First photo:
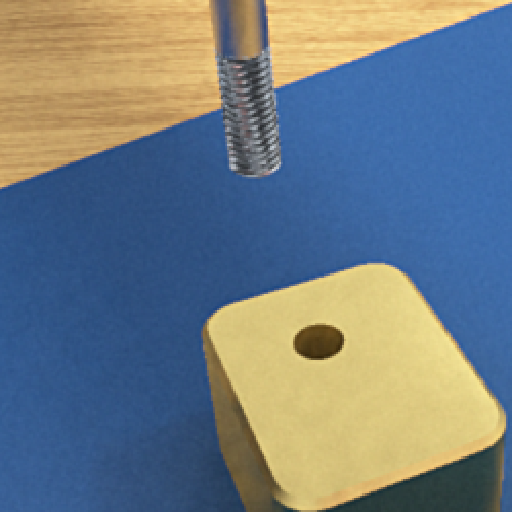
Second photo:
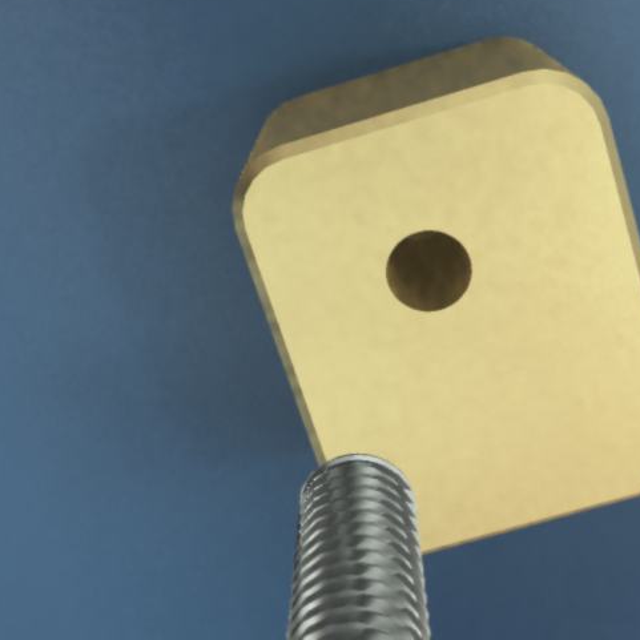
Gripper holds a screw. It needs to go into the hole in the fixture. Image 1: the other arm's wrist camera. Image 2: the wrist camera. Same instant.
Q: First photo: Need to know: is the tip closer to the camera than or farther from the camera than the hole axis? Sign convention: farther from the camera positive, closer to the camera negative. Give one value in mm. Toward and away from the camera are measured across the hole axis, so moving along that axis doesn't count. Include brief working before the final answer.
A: The first photo: tip at (255, 164), hole at (318, 341)
The second photo: tip at (358, 502), hole at (428, 271)
Let g be the gap along the axis, d the offset away from the first photo's camera, and s the offset to the right in the first photo
s ≈ -9.3 mm
In the first photo it looks 34.1 mm out along the axis: 0.73 g + 0.68 d + 0.02 s = 34.1
In the second photo it looks 17.8 mm out along the axis: 0.35 g - 0.92 d + 0.18 s = 17.8
Solving: g = 49.2 mm, d = -2.4 mm
So: -2.4
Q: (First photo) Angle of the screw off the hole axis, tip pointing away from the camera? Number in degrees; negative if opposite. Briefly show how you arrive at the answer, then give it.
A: If it were straight, the screw would be seen about 56° from end-on
It's seen about 56° from end-on
Its rear end leans 56 - 56 = 0°
So: 0
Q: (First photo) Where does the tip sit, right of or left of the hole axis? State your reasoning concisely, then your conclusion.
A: Tip at (255, 164), hole at (318, 341)
Gap along the axis ≈ 49.3 mm
Pushed straight in, it lands at (276, 354)
Its miss has a component of 43.3 px left
Scale that way ≈ 4.64 px/mm
Offset = 43.3 / 4.64 = 9.3 mm
So: Left
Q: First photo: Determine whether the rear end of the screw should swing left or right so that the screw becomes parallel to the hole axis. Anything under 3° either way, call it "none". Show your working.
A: Tip at (255, 164)
30 mm back along its center line: (239, 20)
If it were straight, that would be at (239, 19)
The difference has a component of 0.2 px left
At about 5.86 px/mm, that's 0.2 / 5.86 = 0.0 mm
Its rear end leans asin(0.0 / 30) = 0° that way
So: none
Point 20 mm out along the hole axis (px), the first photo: (313, 270)
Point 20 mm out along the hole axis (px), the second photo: (441, 333)
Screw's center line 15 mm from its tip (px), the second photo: (357, 627)
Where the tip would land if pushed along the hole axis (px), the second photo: (357, 290)
